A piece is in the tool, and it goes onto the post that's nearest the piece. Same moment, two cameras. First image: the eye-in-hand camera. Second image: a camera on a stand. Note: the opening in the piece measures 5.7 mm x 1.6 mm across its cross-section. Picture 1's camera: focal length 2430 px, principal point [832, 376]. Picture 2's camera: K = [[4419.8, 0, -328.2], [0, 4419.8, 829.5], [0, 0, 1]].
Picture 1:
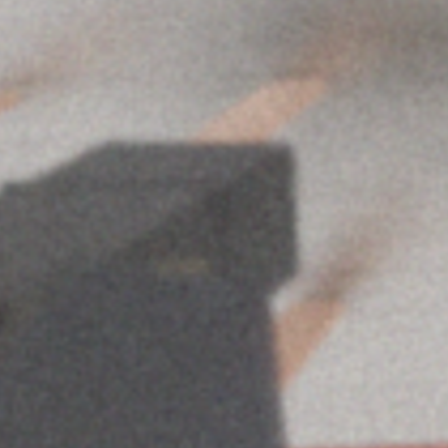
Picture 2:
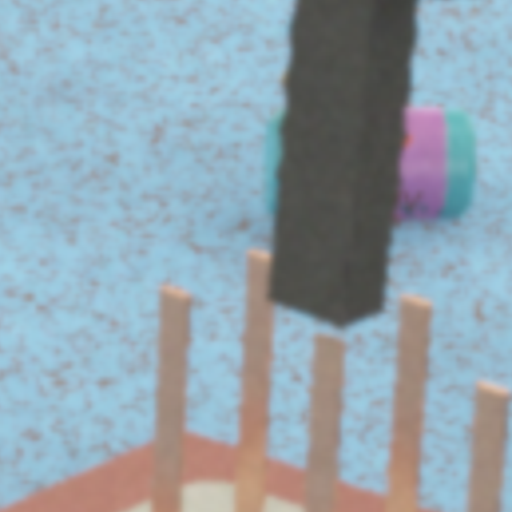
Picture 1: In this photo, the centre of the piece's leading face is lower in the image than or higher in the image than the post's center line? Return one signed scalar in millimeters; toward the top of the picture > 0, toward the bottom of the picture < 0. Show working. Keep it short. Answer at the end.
Leading end at [201, 209], post at [175, 177]
Gap along the axis ≈ 3.3 mm
Pushed straight on, it lands at [212, 200]
Its miss has a component of 23.4 px toward the bottom of the picture
Scale that way ≈ 13.47 px/mm
Offset = 23.4 / 13.47 = 1.7 mm
=> -1.7
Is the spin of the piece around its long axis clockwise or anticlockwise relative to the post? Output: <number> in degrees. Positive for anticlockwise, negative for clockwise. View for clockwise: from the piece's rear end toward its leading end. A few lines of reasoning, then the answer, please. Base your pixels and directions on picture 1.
Across its leading end, its midline runs from [197, 140] to [205, 277]
Matched to the post, that would run from [194, 140] to [208, 277]
So it's rolled about 2° clockwise
=> -2
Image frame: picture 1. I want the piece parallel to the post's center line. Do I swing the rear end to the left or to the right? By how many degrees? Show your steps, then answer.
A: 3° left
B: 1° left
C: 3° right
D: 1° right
Leading end at [201, 209]
10 mm back along its center line: [160, 237]
If it were straight, that would be at [167, 237]
The difference has a component of 7.1 px to the left
At about 14.73 px/mm, that's 7.1 / 14.73 = 0.5 mm
Its rear end leans asin(0.5 / 10) = 3° that way, so its leading end points to the right
=> C
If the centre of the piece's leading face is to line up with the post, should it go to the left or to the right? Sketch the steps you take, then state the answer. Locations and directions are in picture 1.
Leading end at [201, 209], post at [175, 177]
Gap along the axis ≈ 3.3 mm
Pushed straight on, it lands at [212, 200]
Its miss has a component of 34.9 px to the right
Scale that way ≈ 13.68 px/mm
Offset = 34.9 / 13.68 = 2.6 mm
=> Left
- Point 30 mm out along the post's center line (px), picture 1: [56, 265]
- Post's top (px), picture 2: [330, 336]
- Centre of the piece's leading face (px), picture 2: [325, 306]
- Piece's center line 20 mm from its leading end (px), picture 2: [338, 174]
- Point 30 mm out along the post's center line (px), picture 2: [342, 133]
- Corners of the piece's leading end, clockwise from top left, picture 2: [263, 301], [309, 283], [386, 312], [341, 331]
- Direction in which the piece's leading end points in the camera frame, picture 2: [-0.02, 0.87, 0.49]
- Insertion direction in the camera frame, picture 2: [0.01, 0.89, 0.46]
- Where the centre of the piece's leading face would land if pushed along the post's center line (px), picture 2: [323, 328]
